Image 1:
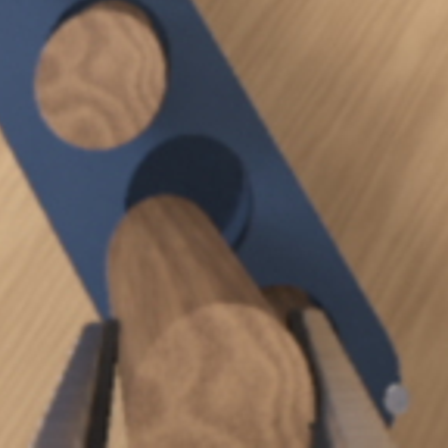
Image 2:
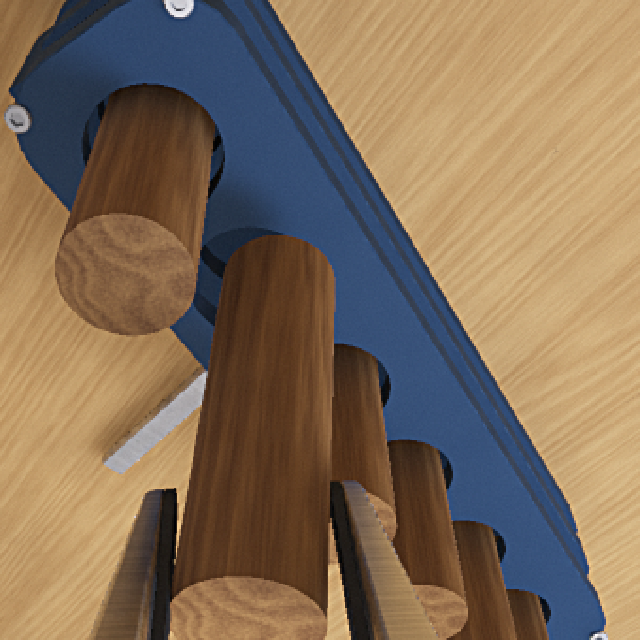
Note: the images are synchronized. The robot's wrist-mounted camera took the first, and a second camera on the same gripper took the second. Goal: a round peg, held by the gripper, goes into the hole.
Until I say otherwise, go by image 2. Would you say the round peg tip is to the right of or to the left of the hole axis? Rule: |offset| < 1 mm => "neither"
Right
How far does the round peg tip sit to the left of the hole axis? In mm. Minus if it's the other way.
-6.0
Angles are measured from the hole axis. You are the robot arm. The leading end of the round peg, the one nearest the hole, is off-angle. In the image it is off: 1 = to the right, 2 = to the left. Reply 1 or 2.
1
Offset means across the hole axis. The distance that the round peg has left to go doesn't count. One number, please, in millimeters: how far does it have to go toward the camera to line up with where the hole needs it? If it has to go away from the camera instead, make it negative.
-7.7 mm
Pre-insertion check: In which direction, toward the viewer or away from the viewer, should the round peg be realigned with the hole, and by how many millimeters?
Away from the viewer, 7.7 mm
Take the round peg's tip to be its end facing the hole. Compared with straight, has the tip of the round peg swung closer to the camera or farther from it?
closer
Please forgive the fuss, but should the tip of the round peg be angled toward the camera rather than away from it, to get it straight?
No
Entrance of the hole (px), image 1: [189, 204]
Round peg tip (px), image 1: [162, 259]
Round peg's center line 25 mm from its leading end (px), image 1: [174, 289]
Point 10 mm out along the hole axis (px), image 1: [192, 215]
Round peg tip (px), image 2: [278, 283]
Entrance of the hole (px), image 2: [251, 284]
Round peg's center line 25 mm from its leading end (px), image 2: [271, 359]
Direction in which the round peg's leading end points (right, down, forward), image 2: [0.08, -0.72, 0.68]
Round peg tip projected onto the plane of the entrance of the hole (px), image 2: [278, 255]
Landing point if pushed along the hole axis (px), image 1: [161, 244]
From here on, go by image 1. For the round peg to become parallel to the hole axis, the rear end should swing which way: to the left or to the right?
Left
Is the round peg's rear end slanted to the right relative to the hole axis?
Yes
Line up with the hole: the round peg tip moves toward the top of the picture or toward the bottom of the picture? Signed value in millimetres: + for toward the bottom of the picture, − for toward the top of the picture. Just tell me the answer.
-7.6
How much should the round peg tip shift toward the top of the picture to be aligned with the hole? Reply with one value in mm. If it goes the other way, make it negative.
7.6
